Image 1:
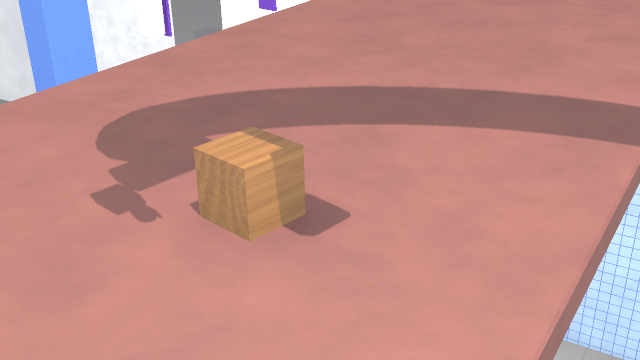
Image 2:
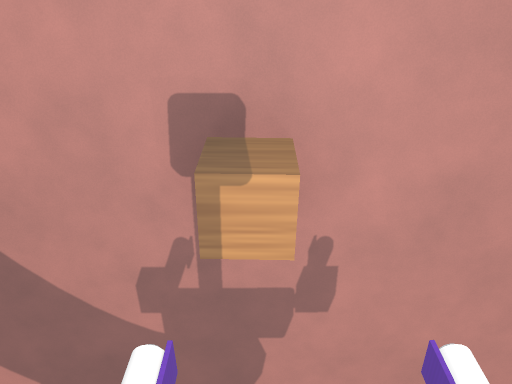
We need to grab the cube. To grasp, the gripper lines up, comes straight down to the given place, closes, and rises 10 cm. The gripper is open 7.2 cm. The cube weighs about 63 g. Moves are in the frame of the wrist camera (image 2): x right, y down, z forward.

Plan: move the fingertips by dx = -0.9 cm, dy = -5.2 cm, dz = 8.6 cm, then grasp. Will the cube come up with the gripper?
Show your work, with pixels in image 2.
Open fingertips: [193, 183] and [334, 182]
Their height above the table: 2.6 cm
Way in: clear.
The fingers overlap it by 2.1 cm from their tips.
Width at the pads: 4.7 cm
Once gripped, the pads press on it head-on.
Weight: about 63 g
Center of mass: [248, 195], 0.9 cm horizontally from the middle of where it's gripped
The pads can hold that.
Answer: Yes
